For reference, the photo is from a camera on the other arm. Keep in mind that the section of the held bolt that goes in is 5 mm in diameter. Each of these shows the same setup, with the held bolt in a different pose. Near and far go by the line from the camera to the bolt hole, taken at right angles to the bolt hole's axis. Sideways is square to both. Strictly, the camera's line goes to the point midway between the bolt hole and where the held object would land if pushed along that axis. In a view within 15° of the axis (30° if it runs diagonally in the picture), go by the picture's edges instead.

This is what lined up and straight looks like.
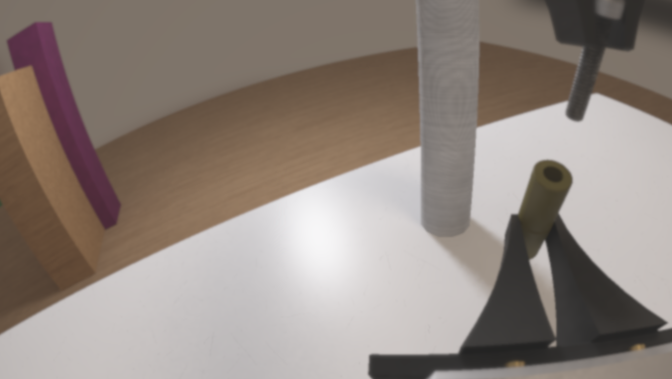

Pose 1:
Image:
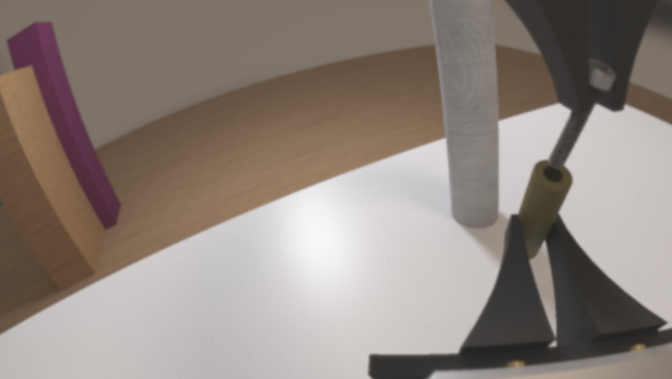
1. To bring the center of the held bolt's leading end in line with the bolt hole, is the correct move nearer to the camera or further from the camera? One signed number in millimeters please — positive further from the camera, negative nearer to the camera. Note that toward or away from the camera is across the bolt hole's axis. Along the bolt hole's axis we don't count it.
-1.6
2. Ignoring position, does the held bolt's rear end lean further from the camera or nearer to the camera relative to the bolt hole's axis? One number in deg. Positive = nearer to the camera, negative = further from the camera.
-5.3
